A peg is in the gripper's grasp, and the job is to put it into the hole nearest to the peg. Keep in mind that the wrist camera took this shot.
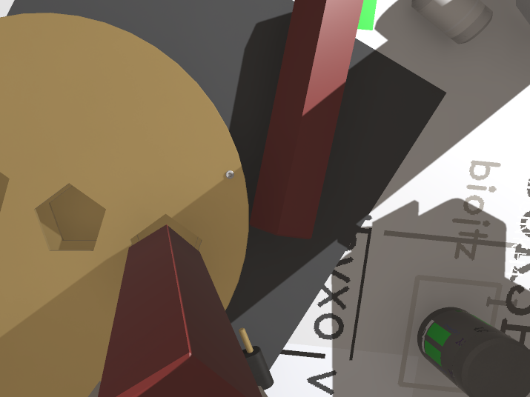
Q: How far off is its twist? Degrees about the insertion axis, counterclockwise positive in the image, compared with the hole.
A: -5
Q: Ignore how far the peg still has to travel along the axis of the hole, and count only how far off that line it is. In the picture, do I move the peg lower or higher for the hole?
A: Move it higher in the picture.
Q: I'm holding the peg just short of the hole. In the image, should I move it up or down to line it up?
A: up
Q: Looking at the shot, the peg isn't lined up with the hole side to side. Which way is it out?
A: Left
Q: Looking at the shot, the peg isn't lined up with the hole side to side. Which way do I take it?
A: Right
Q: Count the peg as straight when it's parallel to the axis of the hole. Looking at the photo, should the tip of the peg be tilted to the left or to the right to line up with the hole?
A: To the right.
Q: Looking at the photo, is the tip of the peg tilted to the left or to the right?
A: To the left.
